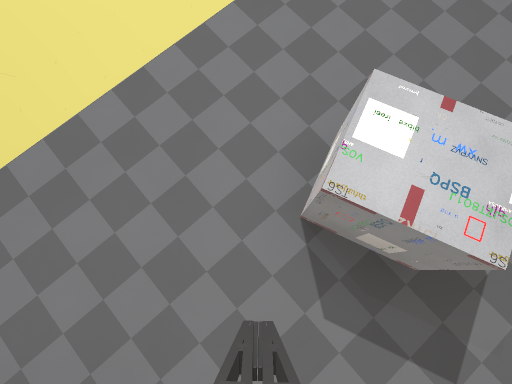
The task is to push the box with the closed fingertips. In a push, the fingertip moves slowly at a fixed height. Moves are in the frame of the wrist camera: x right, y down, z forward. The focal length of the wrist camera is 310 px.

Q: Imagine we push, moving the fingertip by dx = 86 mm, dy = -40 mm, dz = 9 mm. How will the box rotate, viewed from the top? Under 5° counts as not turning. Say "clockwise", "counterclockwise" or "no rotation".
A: counterclockwise

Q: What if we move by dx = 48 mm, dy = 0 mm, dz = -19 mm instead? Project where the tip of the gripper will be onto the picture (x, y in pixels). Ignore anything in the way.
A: [401, 352]

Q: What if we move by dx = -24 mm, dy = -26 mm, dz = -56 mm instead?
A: [146, 319]

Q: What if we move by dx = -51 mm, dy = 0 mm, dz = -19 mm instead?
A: [105, 353]

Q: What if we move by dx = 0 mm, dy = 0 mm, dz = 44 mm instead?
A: [257, 292]

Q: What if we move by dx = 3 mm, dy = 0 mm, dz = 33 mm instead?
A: [263, 298]

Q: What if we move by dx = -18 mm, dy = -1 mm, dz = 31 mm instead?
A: [220, 298]

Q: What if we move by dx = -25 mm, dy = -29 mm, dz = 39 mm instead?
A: [210, 238]
